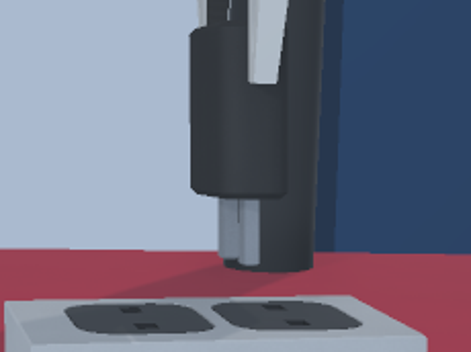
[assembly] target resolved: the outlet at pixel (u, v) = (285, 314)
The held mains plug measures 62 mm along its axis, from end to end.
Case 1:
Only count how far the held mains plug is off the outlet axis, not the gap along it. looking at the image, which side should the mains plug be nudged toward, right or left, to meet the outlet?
right
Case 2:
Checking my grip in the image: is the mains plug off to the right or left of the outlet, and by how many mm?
Left, 12.7 mm
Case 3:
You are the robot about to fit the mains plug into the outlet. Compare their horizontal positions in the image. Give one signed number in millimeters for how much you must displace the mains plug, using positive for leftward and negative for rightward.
-12.7 mm
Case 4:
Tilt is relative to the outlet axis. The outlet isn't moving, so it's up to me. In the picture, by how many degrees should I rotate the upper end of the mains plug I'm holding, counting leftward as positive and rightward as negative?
-2°
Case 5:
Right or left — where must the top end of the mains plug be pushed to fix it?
It must be pushed to the right.
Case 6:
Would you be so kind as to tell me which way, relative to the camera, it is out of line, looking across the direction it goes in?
Away from the camera
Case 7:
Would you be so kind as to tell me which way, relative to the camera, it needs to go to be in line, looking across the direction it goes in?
Toward the camera
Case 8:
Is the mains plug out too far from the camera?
Yes
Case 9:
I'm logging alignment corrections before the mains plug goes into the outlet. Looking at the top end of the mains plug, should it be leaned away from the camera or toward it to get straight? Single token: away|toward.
toward
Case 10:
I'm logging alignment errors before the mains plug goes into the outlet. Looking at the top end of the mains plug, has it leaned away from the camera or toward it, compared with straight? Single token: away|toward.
away
